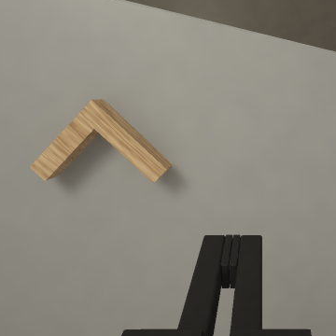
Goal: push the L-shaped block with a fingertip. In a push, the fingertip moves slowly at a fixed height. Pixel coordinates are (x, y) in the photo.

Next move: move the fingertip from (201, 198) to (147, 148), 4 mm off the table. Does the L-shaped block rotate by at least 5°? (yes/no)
yes
